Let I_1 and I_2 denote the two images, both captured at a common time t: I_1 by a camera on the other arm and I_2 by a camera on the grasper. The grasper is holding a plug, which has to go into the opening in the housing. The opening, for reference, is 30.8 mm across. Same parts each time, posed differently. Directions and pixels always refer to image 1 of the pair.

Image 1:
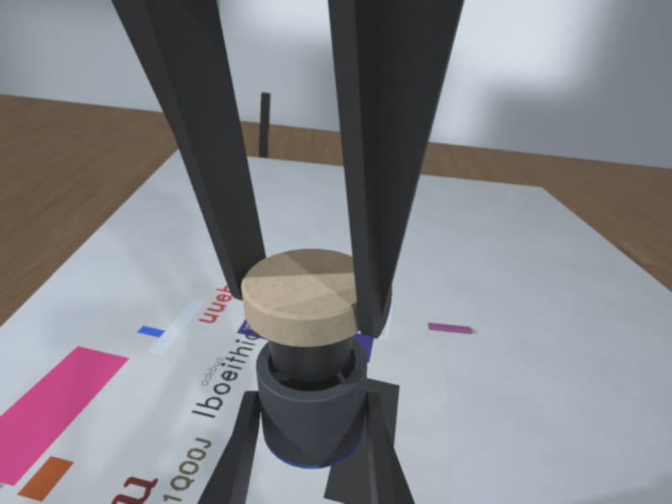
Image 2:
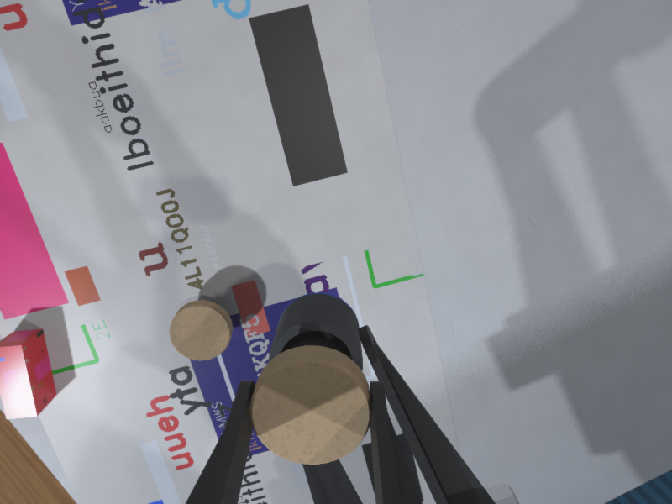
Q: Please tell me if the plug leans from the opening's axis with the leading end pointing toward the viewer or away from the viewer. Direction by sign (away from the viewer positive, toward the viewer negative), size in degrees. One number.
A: 0
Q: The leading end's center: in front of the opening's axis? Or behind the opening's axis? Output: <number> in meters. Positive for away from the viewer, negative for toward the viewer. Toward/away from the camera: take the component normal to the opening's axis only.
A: 0.0000

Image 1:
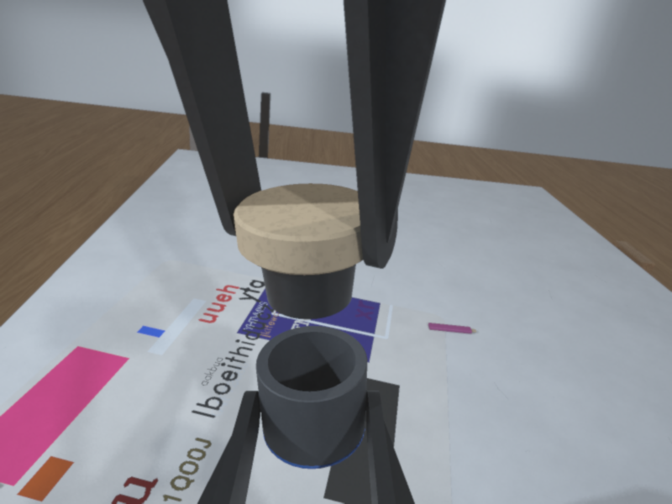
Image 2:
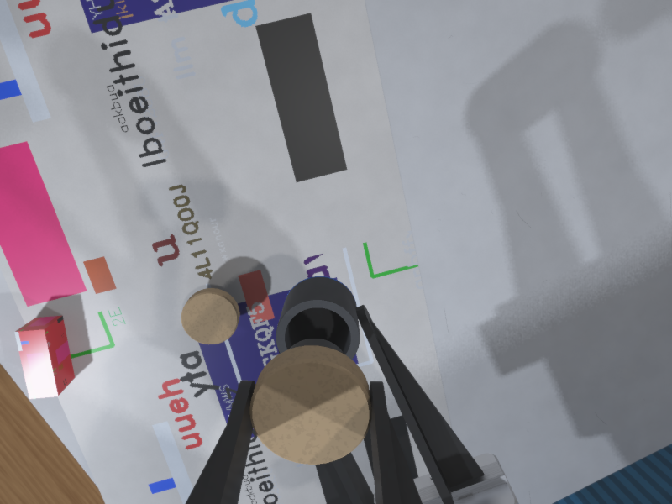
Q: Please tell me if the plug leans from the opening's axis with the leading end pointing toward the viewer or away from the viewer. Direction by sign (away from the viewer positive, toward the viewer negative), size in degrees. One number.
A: 0
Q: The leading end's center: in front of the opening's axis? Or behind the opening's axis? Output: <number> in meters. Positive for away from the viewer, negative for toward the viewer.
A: 0.0000
